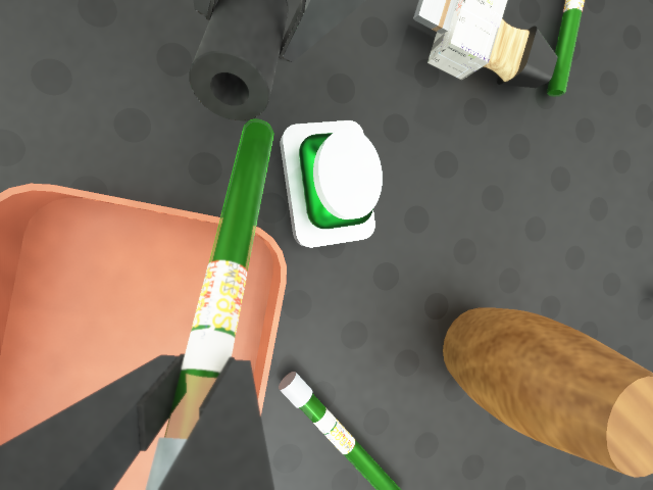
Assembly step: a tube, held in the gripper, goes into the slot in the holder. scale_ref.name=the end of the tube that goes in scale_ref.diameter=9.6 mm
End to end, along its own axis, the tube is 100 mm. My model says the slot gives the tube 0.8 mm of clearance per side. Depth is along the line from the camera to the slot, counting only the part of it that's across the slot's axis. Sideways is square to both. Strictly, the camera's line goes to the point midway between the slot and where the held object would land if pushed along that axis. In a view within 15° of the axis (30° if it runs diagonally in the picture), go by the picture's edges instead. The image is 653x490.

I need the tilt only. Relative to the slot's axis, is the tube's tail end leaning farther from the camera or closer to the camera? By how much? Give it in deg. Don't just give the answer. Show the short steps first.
If it were straight, the tube would be seen about 44° from end-on
It's seen about 44° from end-on
Its tail end leans 44 - 44 = 0°
Answer: 0 deg
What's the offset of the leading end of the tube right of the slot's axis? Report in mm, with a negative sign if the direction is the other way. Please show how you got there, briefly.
Leading end at [259, 129], slot at [229, 89]
Gap along the axis ≈ 3.8 mm
Pushed straight in, it lands at [260, 121]
Its miss has a component of 38.2 px right
Scale that way ≈ 3.39 px/mm
Offset = 38.2 / 3.39 = 11.3 mm
Answer: 11.3
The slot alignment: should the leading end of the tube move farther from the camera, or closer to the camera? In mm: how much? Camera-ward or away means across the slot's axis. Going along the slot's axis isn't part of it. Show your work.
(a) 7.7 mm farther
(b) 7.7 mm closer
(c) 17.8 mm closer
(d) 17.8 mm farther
Leading end at [259, 129], slot at [229, 89]
Gap along the axis ≈ 3.8 mm
Pushed straight in, it lands at [260, 121]
Its miss has a component of 19.4 px farther from the camera
Scale that way ≈ 2.52 px/mm
Offset = 19.4 / 2.52 = 7.7 mm
Answer: b
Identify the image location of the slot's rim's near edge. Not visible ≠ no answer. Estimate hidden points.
[233, 74]
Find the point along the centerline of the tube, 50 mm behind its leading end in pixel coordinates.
[227, 271]
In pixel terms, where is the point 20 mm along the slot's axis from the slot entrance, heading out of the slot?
[215, 138]
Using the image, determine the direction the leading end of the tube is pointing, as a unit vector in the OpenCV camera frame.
[0.06, -0.86, 0.50]
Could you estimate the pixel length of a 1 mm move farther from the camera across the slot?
2.7
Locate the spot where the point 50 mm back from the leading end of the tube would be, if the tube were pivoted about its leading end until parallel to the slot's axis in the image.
[227, 271]
